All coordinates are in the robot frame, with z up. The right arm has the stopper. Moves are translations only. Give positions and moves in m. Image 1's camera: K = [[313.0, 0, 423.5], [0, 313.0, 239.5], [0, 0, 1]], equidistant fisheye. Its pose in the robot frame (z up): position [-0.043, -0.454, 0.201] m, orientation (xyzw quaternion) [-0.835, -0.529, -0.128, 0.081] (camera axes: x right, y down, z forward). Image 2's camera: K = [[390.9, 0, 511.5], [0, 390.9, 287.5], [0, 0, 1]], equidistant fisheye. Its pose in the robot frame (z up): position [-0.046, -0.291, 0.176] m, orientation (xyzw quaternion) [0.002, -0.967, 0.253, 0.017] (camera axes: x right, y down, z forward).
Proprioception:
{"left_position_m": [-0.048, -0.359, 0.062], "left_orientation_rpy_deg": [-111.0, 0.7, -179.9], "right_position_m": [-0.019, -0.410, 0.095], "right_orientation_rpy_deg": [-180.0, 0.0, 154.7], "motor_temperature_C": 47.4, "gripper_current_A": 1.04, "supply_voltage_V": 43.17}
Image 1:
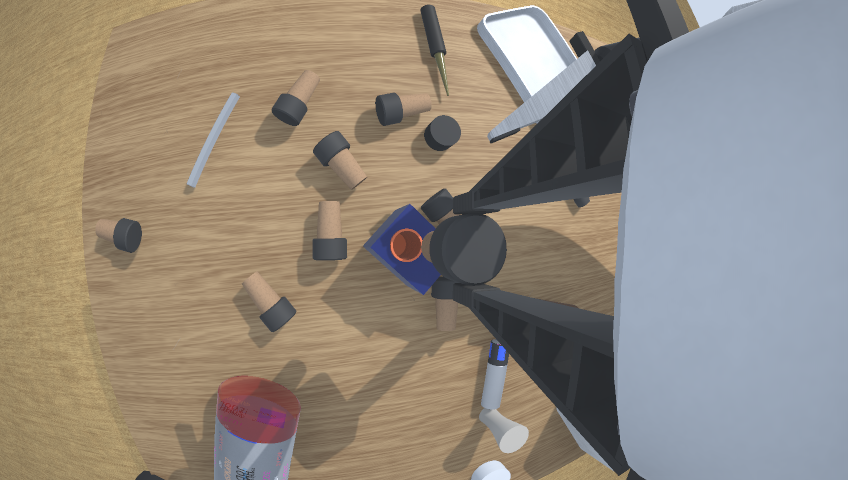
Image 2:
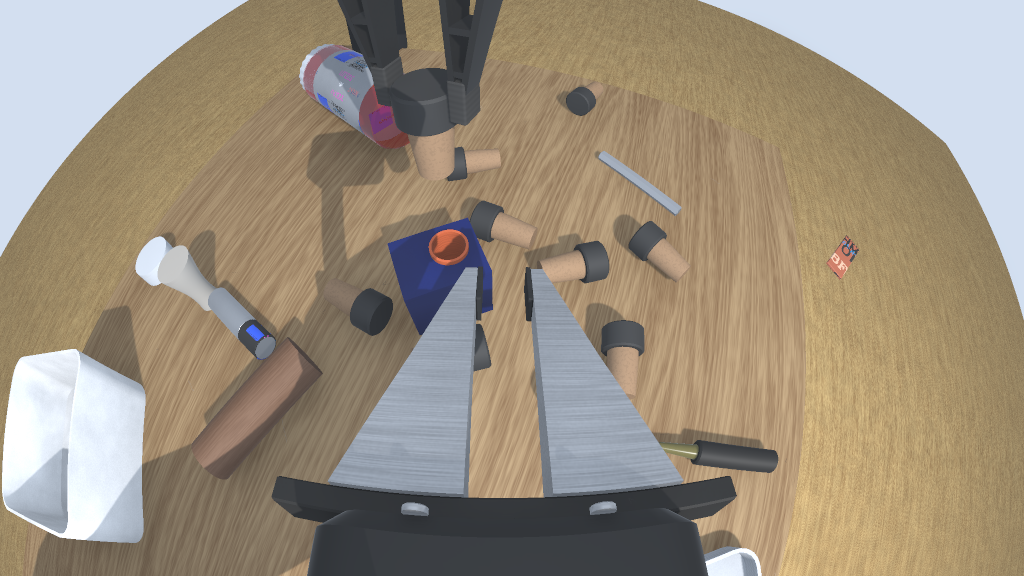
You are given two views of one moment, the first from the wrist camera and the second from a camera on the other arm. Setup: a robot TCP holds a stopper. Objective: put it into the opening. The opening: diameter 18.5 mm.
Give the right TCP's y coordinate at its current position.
-0.410
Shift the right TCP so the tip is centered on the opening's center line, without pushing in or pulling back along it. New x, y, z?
[-0.019, -0.410, 0.095]
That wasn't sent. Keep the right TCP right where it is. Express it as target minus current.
[0.000, 0.000, 0.000]
